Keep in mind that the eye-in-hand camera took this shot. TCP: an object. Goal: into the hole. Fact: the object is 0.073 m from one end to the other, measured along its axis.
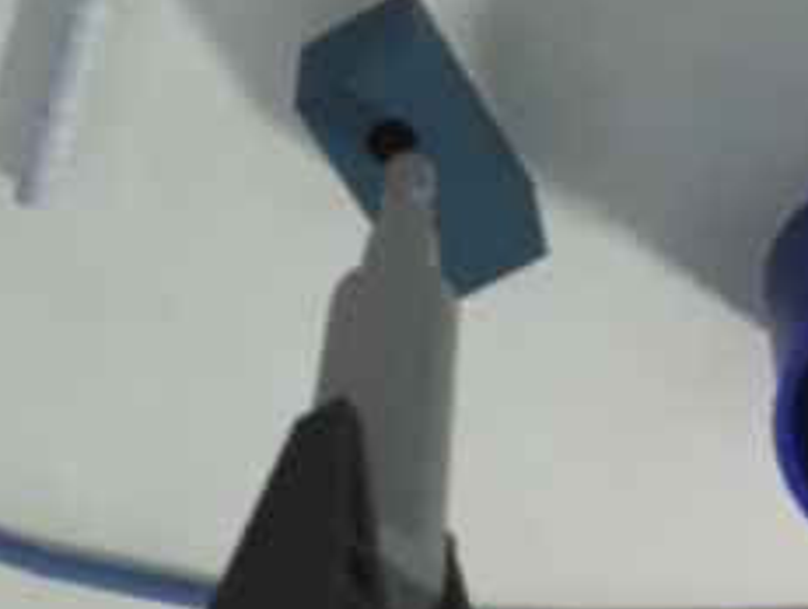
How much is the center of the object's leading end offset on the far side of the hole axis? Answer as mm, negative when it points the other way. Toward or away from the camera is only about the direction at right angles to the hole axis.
+3.0

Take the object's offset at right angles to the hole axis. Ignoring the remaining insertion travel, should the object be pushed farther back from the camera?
No.

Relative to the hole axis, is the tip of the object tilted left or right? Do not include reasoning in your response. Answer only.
Right

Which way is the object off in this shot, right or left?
It's off to the right.

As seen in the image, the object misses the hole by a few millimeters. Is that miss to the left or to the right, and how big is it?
To the right, 2.5 mm

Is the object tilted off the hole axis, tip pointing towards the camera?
Yes

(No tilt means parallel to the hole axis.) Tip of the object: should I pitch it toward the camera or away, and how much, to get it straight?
Away, 8°
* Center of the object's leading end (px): [411, 171]
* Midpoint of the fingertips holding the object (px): [377, 486]
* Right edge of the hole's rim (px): [418, 141]
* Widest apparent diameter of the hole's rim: 52 px
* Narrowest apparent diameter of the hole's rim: 48 px
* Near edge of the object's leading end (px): [410, 151]
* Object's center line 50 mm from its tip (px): [381, 421]
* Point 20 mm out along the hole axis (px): [393, 207]
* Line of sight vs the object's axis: 34 degrees
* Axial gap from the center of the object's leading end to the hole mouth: 3.3 mm
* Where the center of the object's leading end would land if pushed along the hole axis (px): [410, 161]
